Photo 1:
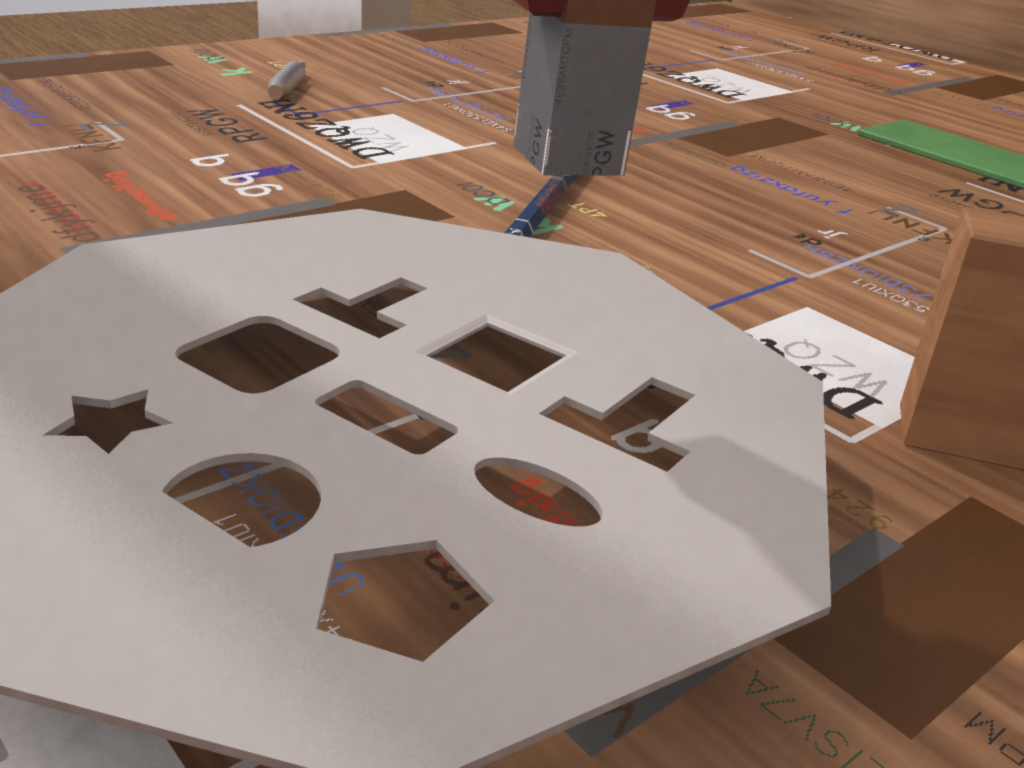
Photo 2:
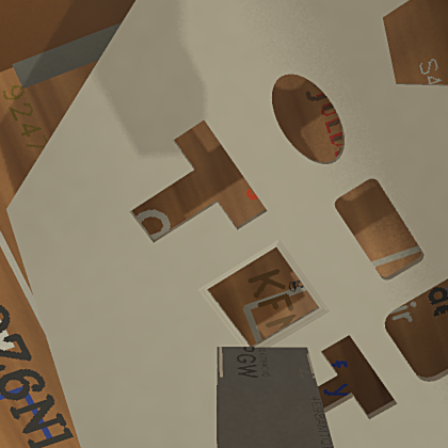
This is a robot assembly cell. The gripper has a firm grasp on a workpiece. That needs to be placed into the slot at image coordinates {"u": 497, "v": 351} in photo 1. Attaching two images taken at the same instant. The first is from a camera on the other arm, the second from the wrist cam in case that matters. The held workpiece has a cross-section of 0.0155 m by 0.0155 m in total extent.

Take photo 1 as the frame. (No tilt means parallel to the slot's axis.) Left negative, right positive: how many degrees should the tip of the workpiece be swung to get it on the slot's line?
2°
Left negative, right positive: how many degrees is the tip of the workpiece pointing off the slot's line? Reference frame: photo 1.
-2°
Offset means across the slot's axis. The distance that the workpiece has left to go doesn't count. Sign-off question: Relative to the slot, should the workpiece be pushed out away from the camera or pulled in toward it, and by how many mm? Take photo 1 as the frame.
Out away from the camera, 7 mm
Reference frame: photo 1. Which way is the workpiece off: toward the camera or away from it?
Toward the camera, 7 mm.
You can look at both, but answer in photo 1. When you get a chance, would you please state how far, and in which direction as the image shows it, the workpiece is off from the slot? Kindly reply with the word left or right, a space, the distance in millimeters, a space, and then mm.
right 10 mm
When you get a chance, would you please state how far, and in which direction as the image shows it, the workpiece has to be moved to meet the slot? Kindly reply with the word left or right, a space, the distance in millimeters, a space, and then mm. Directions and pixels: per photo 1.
left 10 mm
